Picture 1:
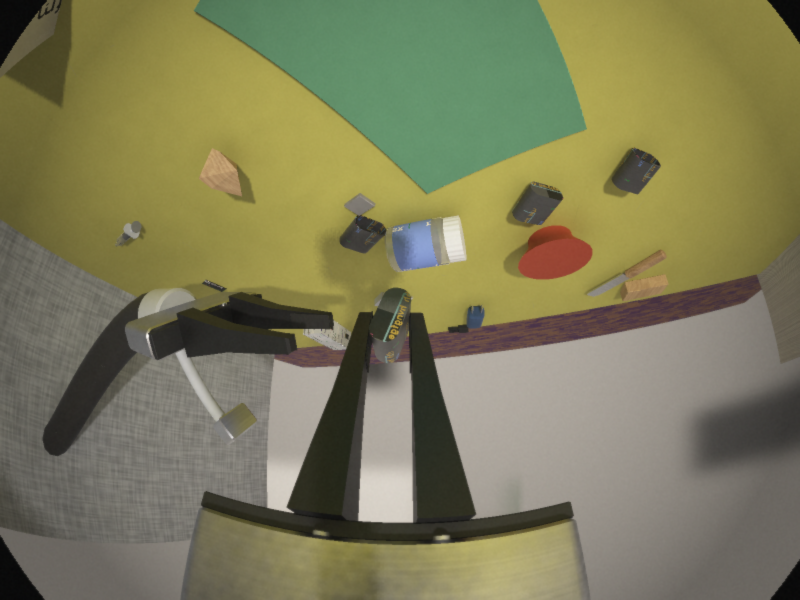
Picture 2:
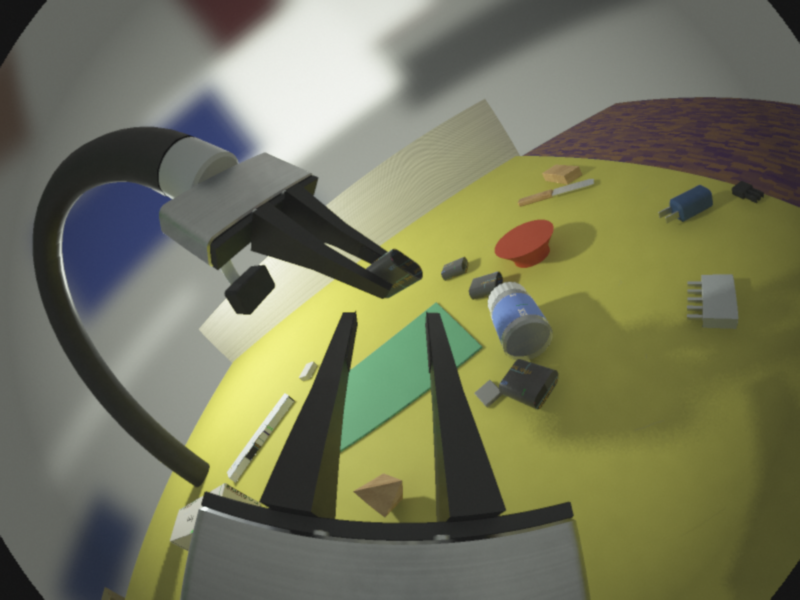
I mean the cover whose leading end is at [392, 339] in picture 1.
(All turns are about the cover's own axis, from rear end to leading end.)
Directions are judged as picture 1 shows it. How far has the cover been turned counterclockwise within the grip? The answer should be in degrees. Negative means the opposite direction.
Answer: -20
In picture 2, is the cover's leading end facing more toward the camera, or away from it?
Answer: Toward
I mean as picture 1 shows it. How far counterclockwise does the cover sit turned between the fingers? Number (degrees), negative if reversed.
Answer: -20
